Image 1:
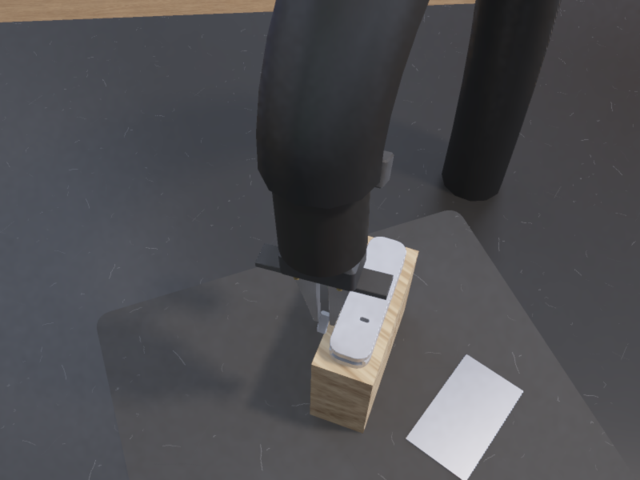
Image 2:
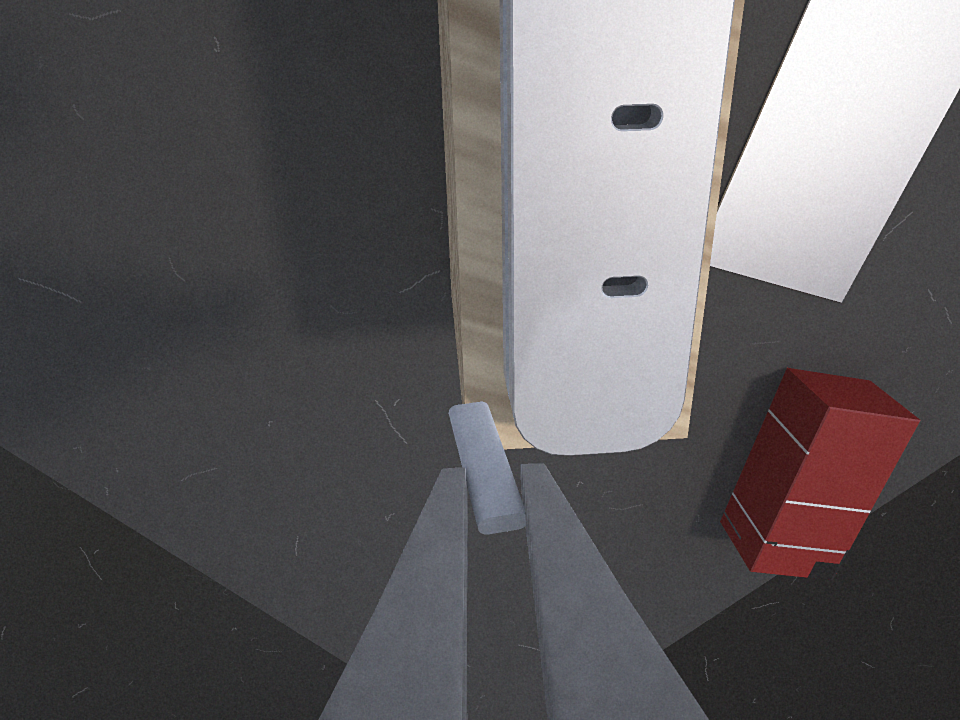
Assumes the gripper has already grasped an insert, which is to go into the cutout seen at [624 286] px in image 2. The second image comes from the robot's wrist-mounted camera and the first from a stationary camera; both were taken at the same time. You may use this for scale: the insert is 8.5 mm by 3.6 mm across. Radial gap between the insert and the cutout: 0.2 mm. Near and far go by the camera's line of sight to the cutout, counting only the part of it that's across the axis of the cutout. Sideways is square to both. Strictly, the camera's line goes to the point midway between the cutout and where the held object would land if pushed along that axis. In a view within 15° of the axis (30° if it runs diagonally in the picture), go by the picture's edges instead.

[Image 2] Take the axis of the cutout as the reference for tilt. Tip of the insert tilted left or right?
Left

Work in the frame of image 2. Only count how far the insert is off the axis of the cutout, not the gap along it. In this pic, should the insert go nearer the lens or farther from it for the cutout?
Nearer

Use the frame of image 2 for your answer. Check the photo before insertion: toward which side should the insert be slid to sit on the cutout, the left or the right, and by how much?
The right, 38.1 mm

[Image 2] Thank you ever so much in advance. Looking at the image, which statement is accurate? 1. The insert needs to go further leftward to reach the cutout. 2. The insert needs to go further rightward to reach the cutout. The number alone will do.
2

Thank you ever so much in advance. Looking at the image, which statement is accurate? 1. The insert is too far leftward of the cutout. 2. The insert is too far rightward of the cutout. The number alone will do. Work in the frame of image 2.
1

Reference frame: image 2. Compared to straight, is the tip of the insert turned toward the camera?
Yes
